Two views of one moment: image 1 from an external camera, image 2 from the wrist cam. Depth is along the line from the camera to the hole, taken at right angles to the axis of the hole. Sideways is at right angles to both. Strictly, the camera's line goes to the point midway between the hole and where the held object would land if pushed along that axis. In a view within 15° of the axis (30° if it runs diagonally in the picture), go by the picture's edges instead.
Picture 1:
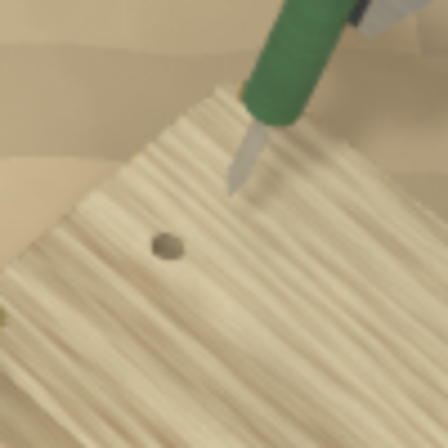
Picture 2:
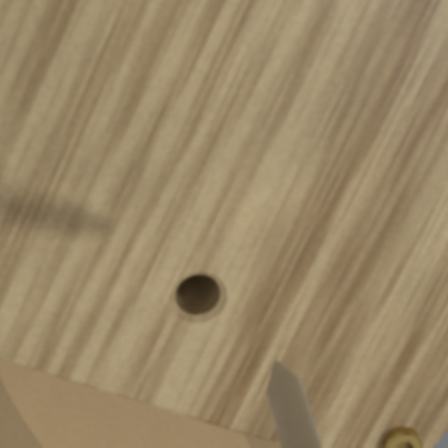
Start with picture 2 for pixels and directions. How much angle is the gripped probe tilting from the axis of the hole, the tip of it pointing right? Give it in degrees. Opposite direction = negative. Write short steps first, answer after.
Tip at [276, 362]
10 mm back along its center line: [292, 415]
If it were straight, that would be at [296, 418]
The difference has a component of 3.5 px left
At about 10.72 px/mm, that's 3.5 / 10.72 = 0.3 mm
Its rear end leans asin(0.3 / 10) = 2° that way, so its tip points right
Answer: 2
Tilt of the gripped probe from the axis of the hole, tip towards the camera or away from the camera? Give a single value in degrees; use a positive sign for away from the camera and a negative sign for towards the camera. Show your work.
Tip at [276, 362]
10 mm back along its center line: [292, 415]
If it were straight, that would be at [296, 418]
The difference has a component of 4.1 px towards the camera
At about 8.99 px/mm, that's 4.1 / 8.99 = 0.5 mm
Its rear end leans asin(0.5 / 10) = 3° that way, so its tip points away from the camera
Answer: 3
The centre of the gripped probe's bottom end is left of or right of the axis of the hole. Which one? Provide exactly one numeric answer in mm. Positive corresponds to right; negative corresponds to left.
5.8
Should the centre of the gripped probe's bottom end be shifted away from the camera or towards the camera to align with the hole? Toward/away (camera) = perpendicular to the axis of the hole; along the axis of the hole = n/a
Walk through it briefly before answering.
Picture 2: tip at [276, 362], hole at [198, 297]
Picture 1: tip at [228, 194], hole at [168, 244]
Let g be the gap along the axis, d the offset away from picture 2's camera, and s the offset to the right in picture 2
s ≈ 5.8 mm
In picture 2 it looks 8.4 mm out along the axis: 0.49 g + 0.87 d - 0.03 s = 8.4
In picture 1 it looks 10.7 mm out along the axis: 0.56 g - 0.24 d - 0.79 s = 10.7
Solving: g = 25.4 mm, d = -4.4 mm
Answer: Away
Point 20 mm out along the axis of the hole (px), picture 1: [193, 179]
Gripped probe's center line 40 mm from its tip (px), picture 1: [300, 43]
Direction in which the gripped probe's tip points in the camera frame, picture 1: [-0.12, 0.50, 0.86]
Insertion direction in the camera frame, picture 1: [-0.07, 0.48, 0.87]
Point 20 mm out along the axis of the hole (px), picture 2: [225, 389]
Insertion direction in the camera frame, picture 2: [-0.17, -0.35, 0.92]
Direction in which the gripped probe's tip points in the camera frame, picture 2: [-0.13, -0.32, 0.94]
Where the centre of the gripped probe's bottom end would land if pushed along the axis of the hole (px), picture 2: [235, 249]
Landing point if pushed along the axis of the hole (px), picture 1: [195, 277]
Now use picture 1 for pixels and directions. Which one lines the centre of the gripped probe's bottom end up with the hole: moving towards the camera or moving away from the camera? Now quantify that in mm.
Away, 4.2 mm
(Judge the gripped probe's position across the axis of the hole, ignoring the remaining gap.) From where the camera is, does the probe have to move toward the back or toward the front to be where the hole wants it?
back
